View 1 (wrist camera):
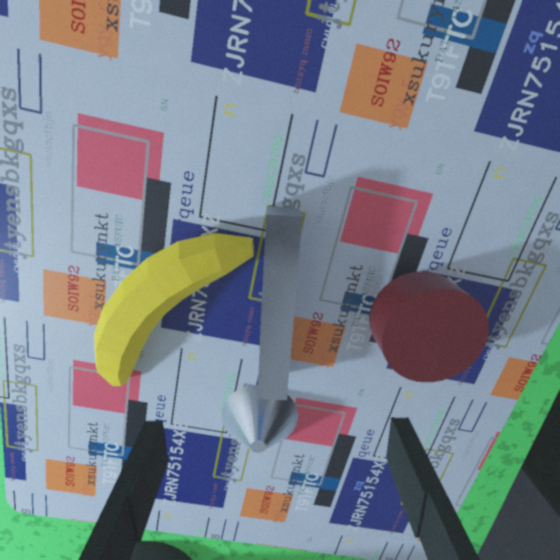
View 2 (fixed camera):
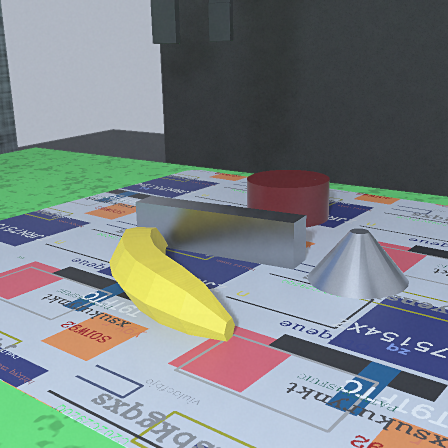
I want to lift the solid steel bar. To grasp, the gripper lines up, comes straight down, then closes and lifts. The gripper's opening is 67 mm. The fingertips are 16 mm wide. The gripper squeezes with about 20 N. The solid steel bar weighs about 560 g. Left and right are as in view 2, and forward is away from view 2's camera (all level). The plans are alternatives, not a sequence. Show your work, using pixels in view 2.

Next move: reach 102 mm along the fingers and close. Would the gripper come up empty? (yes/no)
Open fingertips: [176, 212] and [223, 188]
Their height above the table: 35 mm
Way in: clear.
Between the pads: nothing. They close 5 mm short of it.
Answer: yes

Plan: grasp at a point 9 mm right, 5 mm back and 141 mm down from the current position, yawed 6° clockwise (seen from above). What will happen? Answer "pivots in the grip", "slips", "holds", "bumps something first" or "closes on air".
Open fingertips: [188, 272] and [241, 243]
Their height above the table: -4 mm
Way in: a finger hits the table at [233, 236].
Answer: bumps something first
